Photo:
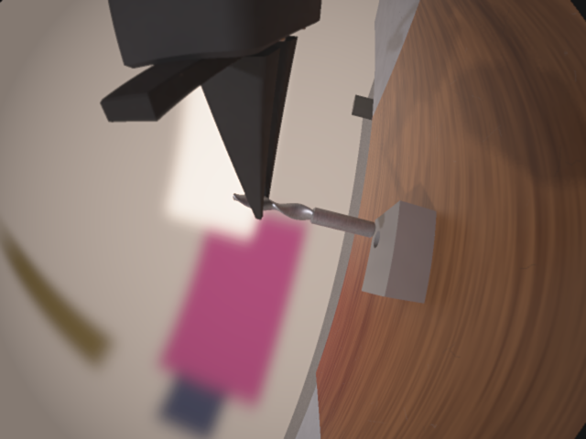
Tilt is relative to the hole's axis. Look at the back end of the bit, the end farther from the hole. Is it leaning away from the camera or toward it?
Toward it
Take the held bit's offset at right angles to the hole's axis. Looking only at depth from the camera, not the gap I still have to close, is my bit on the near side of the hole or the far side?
It's on the near side.
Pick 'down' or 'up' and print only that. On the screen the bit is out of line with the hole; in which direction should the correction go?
down
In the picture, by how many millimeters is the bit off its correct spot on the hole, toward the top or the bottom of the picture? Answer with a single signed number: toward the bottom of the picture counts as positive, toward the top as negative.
-6 mm
